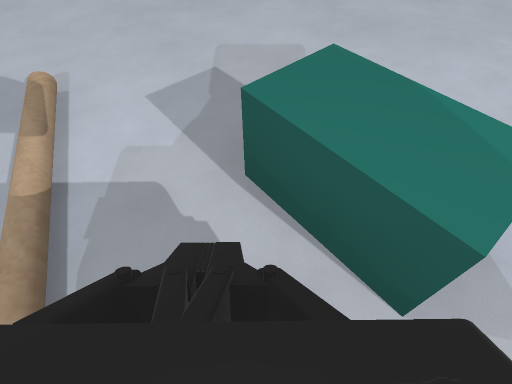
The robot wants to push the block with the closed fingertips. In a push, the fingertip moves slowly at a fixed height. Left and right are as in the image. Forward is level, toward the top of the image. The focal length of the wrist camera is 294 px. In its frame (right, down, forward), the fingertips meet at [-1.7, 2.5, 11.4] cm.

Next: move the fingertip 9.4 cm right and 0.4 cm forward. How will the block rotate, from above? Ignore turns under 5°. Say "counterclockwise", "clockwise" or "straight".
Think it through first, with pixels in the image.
The push goes from [210, 257] to [449, 247].
In the image, it goes mostly right.
The center of mass is at [364, 166]. Projected to the push's height, it's at [356, 184].
The push's line passes below the center of mass.
Pushing right, below the center of mass, turns it counterclockwise.
Answer: counterclockwise

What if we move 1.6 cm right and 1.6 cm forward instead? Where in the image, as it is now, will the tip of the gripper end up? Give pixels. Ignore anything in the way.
[252, 222]

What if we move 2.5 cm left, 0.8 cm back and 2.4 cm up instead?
[117, 246]

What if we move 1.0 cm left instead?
[185, 257]

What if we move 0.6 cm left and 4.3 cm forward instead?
[207, 173]
